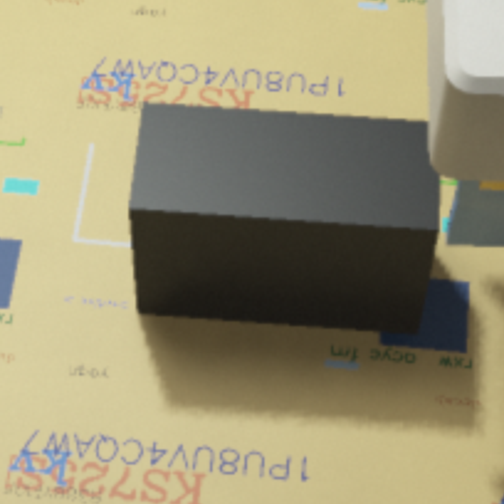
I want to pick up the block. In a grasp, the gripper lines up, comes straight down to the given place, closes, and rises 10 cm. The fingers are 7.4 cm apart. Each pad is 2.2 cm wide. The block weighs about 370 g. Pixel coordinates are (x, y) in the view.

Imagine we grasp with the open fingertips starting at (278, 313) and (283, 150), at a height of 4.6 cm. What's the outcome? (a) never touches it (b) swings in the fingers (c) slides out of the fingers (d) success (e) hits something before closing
d
